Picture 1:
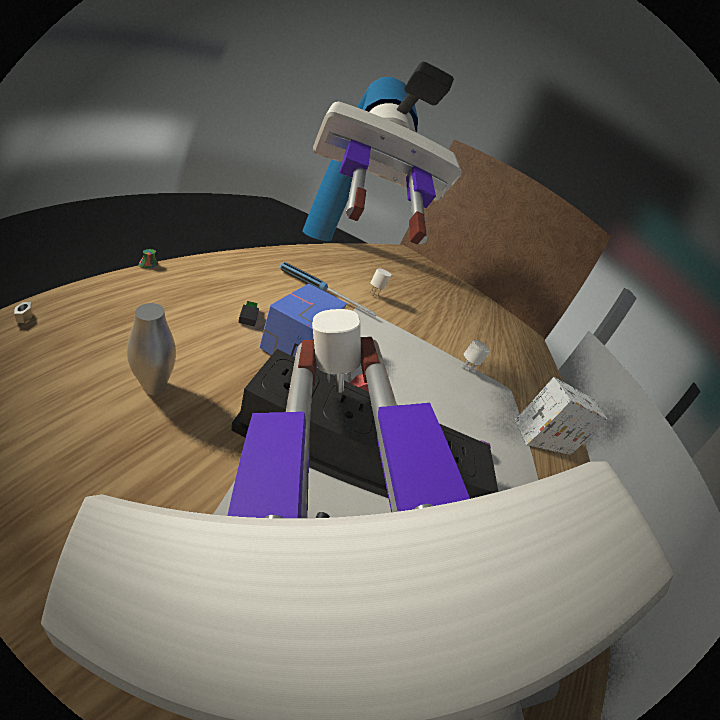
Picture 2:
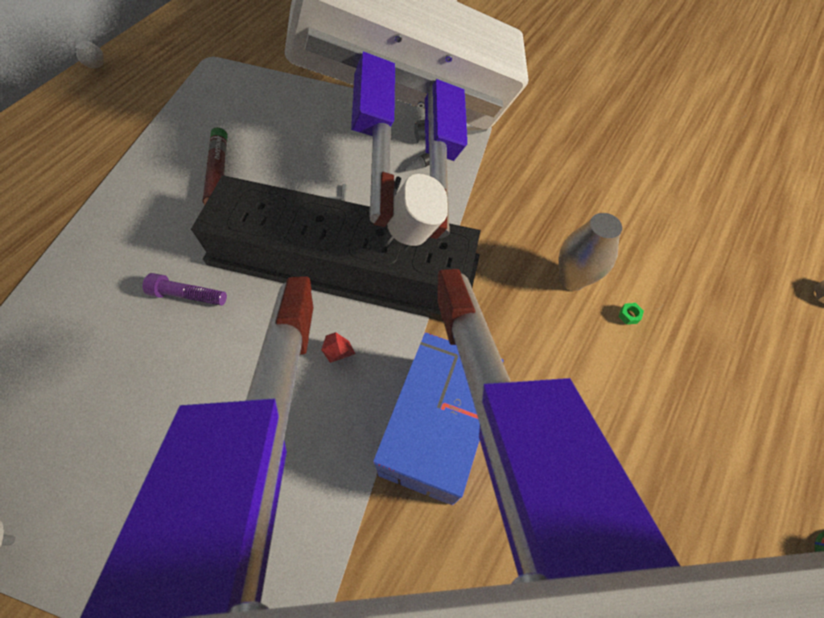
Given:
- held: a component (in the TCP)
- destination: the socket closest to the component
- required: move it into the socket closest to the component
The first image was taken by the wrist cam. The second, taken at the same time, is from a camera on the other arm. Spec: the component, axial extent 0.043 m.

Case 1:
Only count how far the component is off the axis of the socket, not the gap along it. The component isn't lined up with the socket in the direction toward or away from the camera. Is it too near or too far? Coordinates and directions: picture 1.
Too far
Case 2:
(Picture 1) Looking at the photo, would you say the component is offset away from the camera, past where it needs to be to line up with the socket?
Yes
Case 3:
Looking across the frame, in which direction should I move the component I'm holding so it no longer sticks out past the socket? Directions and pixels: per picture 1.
To the right.
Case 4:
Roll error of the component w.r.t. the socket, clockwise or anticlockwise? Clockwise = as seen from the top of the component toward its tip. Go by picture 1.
anticlockwise
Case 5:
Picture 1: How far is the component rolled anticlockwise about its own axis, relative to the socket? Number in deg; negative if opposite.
15.7
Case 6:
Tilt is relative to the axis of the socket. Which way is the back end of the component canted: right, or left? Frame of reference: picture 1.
It's canted left.
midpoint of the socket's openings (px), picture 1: (350, 408)
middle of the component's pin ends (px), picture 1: (339, 384)
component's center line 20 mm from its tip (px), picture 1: (338, 356)
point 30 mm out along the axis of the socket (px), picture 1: (370, 373)
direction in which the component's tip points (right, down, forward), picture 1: [0.01, 0.85, 0.53]
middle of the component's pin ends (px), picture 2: (395, 236)
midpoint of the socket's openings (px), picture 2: (377, 239)
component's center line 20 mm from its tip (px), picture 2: (409, 219)
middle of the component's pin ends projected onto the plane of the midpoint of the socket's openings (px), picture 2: (395, 247)
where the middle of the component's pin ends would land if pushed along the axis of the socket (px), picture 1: (333, 397)
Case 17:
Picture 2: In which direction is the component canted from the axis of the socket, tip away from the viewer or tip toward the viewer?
away
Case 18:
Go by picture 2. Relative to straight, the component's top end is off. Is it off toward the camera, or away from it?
toward
